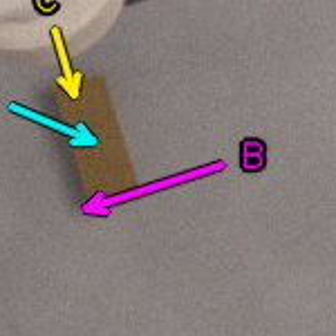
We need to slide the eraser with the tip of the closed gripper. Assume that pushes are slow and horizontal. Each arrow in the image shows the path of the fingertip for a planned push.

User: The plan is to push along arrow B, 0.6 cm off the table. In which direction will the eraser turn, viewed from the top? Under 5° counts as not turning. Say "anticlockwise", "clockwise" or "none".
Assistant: clockwise
